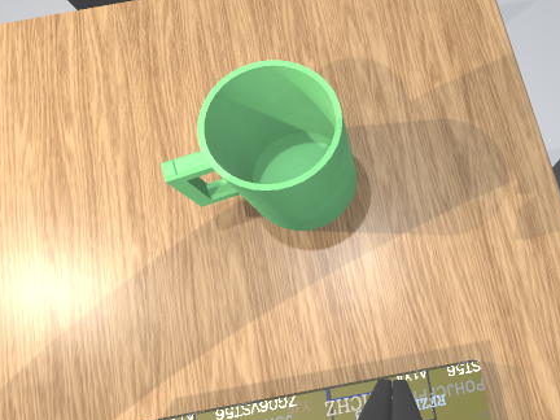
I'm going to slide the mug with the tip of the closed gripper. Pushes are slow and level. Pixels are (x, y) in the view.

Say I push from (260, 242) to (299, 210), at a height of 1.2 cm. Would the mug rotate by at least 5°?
Yes.
